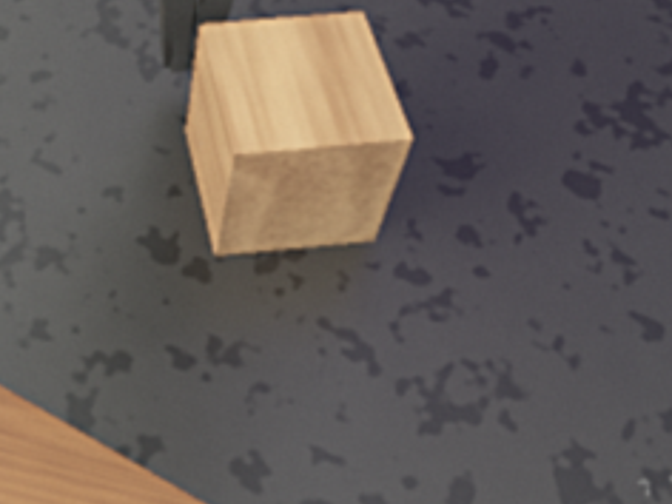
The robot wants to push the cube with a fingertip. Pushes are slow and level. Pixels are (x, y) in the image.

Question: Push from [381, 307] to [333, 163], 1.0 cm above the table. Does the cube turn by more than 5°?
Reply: Yes.

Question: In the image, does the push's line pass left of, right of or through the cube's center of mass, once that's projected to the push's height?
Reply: Right of it

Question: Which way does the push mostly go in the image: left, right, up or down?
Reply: up
